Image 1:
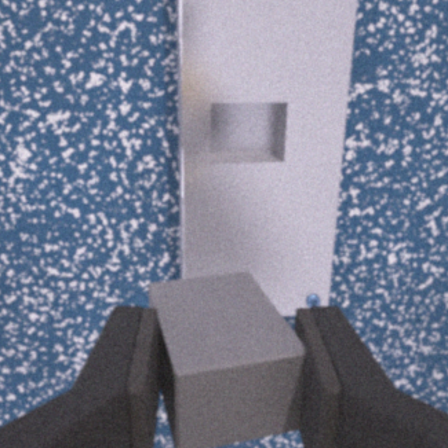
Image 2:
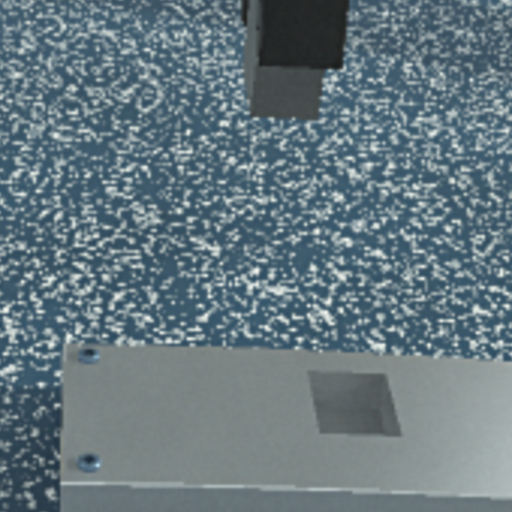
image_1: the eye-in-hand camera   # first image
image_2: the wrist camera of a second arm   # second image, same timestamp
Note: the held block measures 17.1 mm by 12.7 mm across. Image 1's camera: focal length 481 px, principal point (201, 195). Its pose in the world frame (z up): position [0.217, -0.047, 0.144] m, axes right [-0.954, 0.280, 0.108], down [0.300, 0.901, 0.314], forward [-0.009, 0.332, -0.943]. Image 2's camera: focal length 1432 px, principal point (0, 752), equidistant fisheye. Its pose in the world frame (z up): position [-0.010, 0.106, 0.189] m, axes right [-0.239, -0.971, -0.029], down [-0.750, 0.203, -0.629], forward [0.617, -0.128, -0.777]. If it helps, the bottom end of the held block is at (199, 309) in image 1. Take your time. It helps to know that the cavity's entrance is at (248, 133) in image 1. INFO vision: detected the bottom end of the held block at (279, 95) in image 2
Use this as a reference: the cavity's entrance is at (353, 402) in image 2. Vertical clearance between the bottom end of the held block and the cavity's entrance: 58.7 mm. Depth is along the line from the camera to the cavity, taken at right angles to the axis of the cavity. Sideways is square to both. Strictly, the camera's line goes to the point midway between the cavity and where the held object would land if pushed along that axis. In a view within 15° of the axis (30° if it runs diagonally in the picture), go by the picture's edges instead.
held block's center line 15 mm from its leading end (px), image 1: (224, 365)
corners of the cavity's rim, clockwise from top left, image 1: (210, 103), (287, 102), (284, 161), (210, 164)
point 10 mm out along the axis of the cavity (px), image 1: (256, 140)
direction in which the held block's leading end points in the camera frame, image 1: [-0.24, -0.30, 0.92]
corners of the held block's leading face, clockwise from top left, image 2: (242, 71), (307, 74), (317, 121), (249, 118)
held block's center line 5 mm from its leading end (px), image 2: (281, 74)
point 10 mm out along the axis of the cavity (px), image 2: (360, 363)
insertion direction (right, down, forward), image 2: [0.03, 0.63, 0.78]
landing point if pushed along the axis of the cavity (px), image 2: (255, 343)
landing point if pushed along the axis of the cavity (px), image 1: (177, 198)

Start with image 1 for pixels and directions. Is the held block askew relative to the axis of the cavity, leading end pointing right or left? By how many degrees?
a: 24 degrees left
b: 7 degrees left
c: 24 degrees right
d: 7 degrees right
b

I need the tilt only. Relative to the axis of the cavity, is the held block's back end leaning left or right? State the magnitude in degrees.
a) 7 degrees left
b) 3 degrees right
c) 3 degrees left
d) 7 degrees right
d

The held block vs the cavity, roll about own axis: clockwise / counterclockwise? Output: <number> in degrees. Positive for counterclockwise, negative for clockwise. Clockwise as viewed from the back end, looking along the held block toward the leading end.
0

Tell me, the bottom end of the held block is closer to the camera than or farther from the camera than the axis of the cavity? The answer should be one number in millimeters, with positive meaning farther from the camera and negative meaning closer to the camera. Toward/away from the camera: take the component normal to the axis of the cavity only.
7.7

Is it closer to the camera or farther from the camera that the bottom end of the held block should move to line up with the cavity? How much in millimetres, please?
7.7 mm closer
